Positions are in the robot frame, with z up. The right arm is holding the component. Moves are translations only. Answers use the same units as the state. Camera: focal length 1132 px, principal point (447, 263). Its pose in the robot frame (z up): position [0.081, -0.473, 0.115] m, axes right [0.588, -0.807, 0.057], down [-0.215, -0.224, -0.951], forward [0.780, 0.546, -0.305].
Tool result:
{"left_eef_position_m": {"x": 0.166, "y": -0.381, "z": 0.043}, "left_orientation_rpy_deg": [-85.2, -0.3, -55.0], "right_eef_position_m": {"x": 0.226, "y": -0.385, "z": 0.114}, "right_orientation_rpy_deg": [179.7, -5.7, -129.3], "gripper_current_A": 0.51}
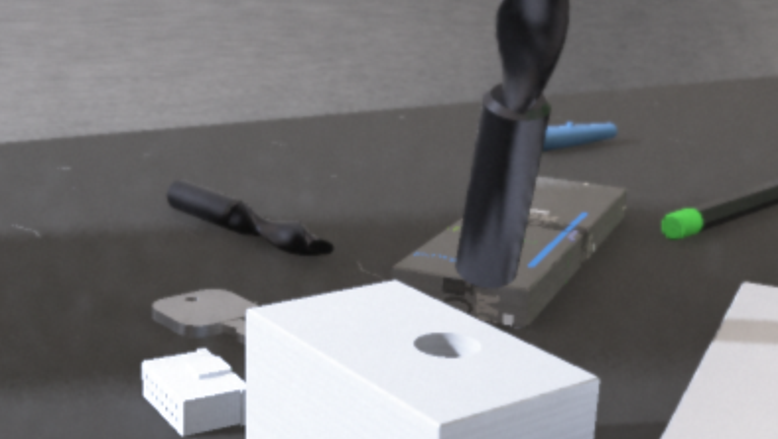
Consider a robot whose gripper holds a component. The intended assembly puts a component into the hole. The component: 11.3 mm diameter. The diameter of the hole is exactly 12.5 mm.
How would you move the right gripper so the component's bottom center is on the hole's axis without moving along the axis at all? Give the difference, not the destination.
{"x": -0.005, "y": 0.004, "z": 0.000}
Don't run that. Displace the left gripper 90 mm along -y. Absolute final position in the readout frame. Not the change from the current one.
{"x": 0.166, "y": -0.471, "z": 0.043}
